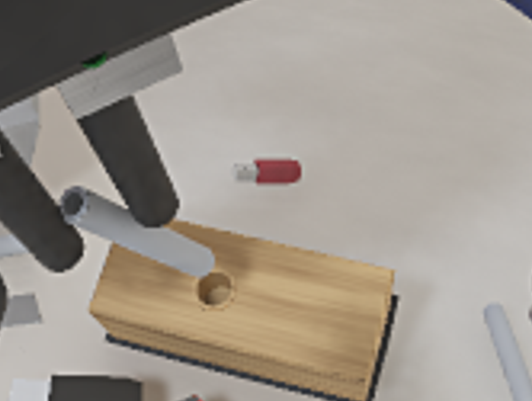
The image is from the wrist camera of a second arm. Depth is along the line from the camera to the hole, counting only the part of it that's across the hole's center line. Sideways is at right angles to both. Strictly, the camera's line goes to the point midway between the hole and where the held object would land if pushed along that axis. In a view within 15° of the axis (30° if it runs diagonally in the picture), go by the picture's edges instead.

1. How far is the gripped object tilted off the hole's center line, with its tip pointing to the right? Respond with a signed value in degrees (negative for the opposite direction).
19.7

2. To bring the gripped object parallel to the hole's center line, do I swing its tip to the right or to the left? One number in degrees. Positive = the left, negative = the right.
19.7

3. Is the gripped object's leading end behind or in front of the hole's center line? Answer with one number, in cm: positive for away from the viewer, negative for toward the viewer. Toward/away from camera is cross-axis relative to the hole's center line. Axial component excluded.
-0.3

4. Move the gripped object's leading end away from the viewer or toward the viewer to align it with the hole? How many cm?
0.3 cm away

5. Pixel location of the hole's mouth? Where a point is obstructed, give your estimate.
[214, 288]

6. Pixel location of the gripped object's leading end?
[200, 262]

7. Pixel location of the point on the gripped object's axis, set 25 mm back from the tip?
[159, 243]

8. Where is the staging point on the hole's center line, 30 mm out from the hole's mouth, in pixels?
[200, 259]

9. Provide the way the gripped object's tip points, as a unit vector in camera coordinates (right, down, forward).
[0.41, 0.22, 0.89]

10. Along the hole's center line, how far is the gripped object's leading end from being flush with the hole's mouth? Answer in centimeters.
Can't tell exactly at this size: roughly 2.3 to 5.5 cm. A closer look would settle it.

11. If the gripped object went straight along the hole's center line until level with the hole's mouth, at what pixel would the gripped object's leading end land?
[217, 296]
